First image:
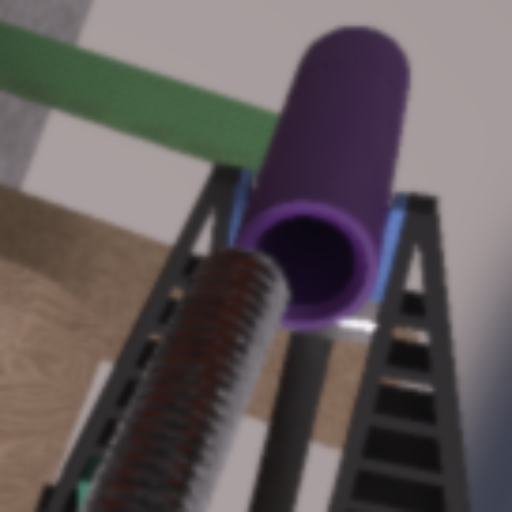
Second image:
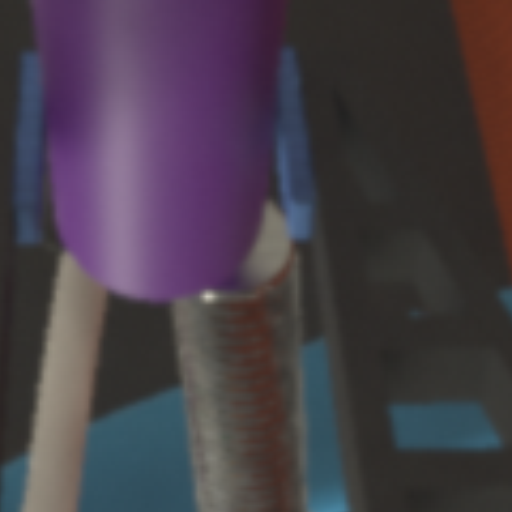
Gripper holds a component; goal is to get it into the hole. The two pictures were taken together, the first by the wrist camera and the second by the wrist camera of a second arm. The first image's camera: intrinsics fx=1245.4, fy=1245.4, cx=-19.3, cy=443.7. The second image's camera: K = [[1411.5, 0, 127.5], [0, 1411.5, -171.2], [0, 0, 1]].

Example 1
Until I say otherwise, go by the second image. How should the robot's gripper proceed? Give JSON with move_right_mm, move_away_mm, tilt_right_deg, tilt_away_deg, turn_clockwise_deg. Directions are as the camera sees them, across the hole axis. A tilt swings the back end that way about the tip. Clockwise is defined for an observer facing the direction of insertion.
{"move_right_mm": -8.4, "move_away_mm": -1.1, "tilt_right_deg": -5, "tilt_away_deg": 9, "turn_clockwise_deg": 0}
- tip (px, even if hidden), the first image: (240, 285)
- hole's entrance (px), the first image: (302, 267)
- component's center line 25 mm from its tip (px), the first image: (196, 387)
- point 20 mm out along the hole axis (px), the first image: (285, 329)
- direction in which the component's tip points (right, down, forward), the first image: [0.39, -0.68, 0.62]
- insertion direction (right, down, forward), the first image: [0.32, -0.58, 0.75]
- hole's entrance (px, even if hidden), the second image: (160, 202)
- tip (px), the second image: (230, 240)
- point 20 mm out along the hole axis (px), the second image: (160, 283)
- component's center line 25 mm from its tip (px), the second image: (240, 360)
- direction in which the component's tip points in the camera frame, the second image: [-0.09, -0.80, -0.59]
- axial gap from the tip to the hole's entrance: 10 mm
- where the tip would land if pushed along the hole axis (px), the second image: (234, 197)
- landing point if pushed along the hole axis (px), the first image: (250, 255)
